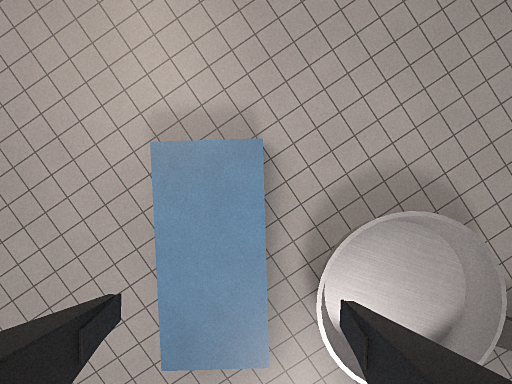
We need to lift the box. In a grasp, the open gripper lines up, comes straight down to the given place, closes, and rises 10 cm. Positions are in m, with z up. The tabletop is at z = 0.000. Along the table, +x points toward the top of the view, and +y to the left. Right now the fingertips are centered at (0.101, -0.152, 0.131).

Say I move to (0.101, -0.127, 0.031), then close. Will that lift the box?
No.

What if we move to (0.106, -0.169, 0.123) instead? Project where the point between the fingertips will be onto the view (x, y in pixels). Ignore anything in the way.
(266, 293)

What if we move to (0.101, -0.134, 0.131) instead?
(191, 309)

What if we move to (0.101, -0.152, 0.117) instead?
(232, 298)

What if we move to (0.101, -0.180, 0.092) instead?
(284, 282)

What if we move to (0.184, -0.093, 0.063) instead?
(144, 139)

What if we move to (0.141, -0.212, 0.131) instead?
(362, 222)

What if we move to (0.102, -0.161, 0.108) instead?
(250, 288)
